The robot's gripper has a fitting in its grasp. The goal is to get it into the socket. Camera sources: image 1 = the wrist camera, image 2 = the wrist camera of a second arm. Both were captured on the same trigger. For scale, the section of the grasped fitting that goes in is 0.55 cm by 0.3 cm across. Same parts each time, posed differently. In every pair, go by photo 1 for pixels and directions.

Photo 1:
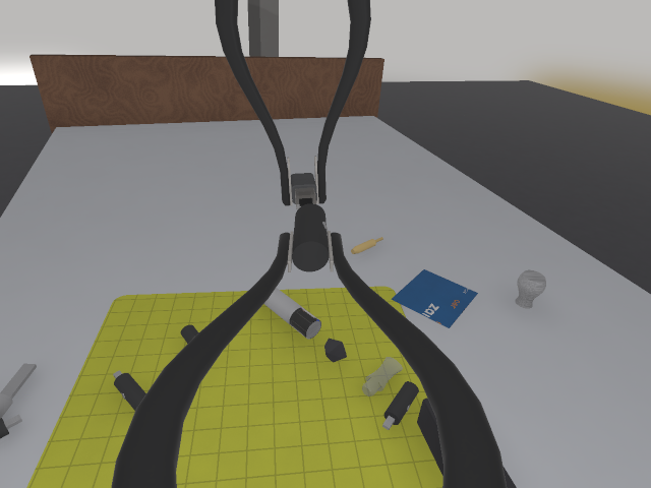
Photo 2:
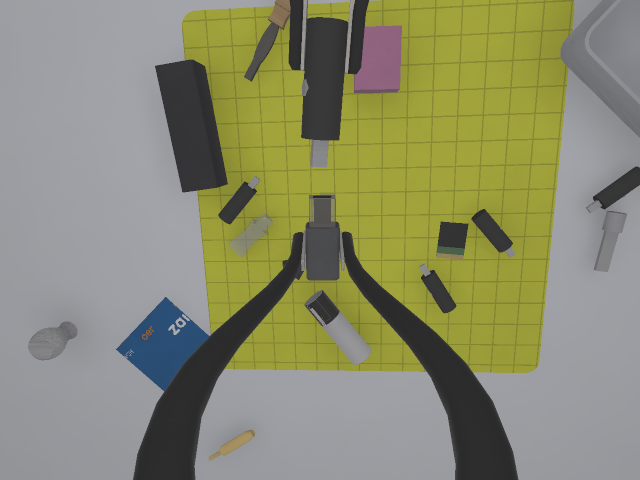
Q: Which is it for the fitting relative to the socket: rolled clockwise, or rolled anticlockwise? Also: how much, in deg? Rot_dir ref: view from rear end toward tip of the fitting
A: Anticlockwise, 16 degrees

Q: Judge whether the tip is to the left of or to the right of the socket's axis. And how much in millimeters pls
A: Right, 1.3 mm

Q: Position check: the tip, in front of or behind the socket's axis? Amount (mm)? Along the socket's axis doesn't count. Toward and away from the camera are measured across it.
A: In front, 0.9 mm
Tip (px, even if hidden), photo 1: [310, 208]
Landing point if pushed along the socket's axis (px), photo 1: [308, 200]
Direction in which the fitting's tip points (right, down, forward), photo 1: [-0.03, -0.45, 0.89]
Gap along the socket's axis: 11.2 mm

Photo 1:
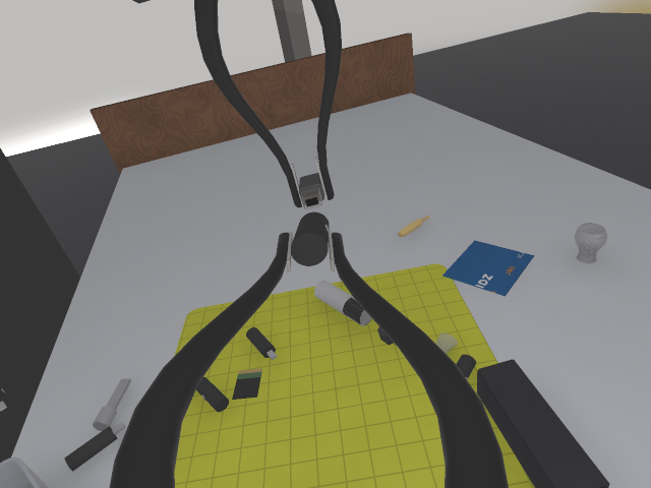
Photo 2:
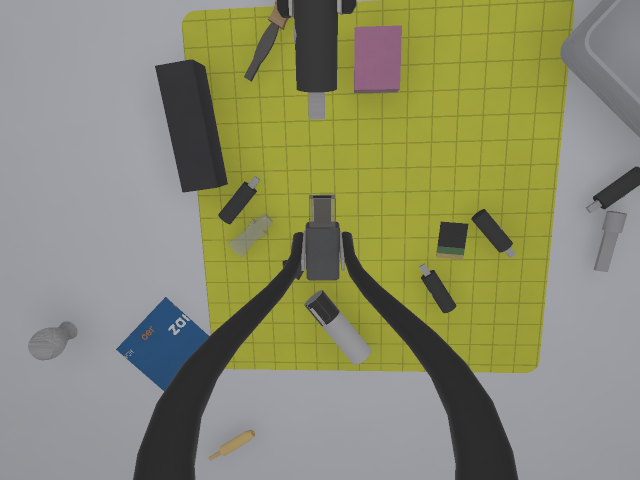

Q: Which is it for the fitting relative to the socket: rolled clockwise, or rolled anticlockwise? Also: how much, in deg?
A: Clockwise, 2 degrees

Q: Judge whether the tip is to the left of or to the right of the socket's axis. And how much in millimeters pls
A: Right, 1.3 mm

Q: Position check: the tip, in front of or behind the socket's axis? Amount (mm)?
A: In front, 1.3 mm
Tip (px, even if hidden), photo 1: [315, 221]
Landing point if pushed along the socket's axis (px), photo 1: [314, 199]
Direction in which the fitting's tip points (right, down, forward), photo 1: [0.02, -0.27, 0.96]
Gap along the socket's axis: 27.6 mm

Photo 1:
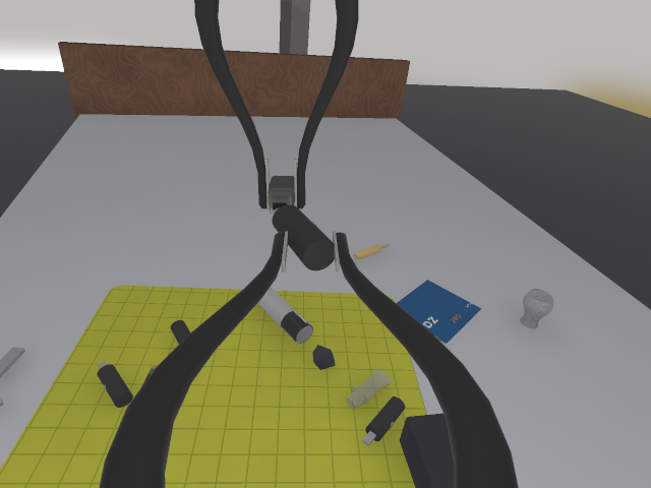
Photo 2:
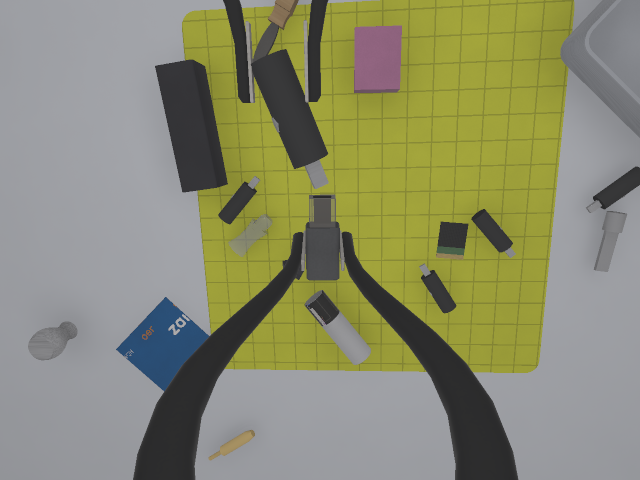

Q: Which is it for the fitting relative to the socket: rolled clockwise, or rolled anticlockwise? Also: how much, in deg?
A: Anticlockwise, 14 degrees

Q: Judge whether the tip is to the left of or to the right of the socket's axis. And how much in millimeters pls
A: Right, 0.3 mm

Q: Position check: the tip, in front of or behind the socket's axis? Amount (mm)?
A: Behind, 0.2 mm
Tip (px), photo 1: [279, 210]
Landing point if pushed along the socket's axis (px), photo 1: [280, 207]
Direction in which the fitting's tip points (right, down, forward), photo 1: [-0.40, -0.41, 0.82]
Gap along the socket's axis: 4.0 mm
